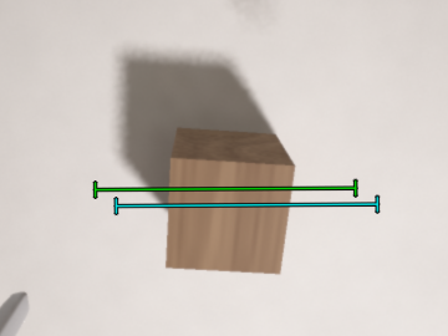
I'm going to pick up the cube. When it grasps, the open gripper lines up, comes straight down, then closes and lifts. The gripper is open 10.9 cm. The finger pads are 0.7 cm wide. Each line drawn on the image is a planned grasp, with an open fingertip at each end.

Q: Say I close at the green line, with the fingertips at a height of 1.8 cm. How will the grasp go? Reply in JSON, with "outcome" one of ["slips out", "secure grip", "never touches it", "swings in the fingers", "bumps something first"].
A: {"outcome": "secure grip"}
